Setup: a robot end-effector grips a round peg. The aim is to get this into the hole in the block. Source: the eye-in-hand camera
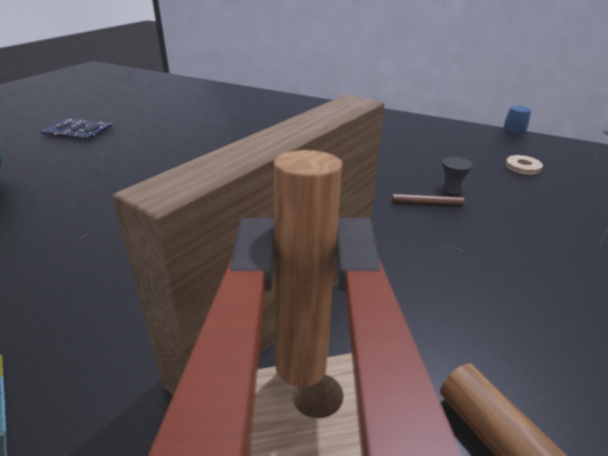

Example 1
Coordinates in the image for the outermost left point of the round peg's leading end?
(275, 364)
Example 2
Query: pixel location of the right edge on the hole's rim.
(343, 395)
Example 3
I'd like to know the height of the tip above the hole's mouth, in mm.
7.1
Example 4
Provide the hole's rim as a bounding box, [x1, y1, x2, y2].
[291, 372, 343, 418]
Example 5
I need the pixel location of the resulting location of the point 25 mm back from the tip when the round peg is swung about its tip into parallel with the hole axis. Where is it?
(301, 307)
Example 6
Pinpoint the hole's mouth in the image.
(317, 394)
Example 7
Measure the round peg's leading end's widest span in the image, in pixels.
51
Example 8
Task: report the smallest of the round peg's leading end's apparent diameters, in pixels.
39
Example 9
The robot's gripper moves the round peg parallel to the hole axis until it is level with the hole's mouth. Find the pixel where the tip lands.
(301, 380)
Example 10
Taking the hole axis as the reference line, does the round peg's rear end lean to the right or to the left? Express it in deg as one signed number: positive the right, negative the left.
1
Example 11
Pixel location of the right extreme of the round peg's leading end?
(326, 367)
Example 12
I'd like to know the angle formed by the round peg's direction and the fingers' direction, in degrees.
97
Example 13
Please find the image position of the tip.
(301, 365)
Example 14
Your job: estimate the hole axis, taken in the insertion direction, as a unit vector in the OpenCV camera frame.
[-0.01, 0.84, 0.55]
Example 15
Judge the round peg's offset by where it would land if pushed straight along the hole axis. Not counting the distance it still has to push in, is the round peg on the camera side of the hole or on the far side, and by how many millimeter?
On the far side, 5.1 mm.
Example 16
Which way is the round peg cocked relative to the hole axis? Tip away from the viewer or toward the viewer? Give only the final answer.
toward
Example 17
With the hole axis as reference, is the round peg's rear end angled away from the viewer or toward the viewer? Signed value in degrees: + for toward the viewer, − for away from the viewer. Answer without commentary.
-4
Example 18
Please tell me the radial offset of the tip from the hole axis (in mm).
7.4
